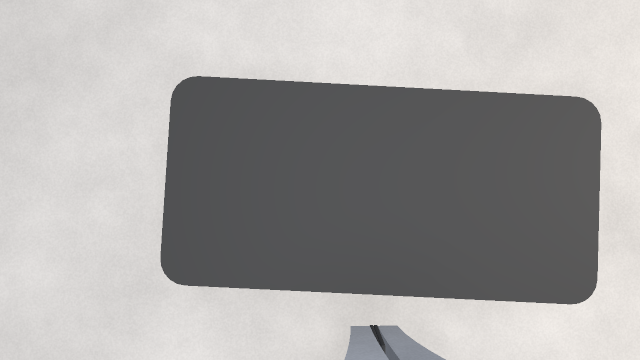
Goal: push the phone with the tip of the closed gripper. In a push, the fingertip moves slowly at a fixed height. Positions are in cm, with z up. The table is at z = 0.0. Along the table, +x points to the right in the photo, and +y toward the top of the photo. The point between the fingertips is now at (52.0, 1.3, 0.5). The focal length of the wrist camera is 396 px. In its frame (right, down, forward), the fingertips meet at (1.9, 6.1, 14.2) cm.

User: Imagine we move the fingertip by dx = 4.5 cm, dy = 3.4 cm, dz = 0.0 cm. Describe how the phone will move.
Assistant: It slides, and turns counterclockwise by about 15° (seen from above).
